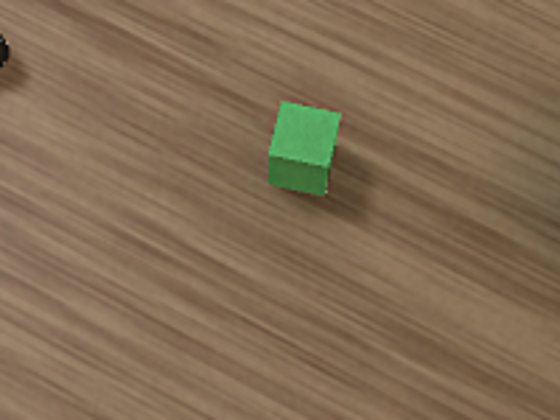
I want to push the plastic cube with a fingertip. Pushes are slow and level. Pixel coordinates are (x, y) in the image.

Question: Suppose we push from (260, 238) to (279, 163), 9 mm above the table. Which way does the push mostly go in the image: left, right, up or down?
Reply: up

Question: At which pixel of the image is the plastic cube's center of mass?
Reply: (303, 150)

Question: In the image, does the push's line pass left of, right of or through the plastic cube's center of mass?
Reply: Left of it

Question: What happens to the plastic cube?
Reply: It slides, and turns clockwise by about 25° (seen from above).
